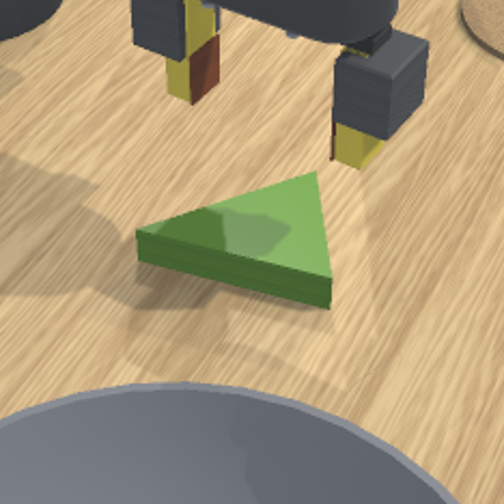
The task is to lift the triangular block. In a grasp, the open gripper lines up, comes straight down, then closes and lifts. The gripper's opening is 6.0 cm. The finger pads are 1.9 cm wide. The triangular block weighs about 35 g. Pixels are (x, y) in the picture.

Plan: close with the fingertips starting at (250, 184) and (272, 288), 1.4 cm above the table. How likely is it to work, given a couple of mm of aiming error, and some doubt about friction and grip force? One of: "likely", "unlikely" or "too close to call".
too close to call
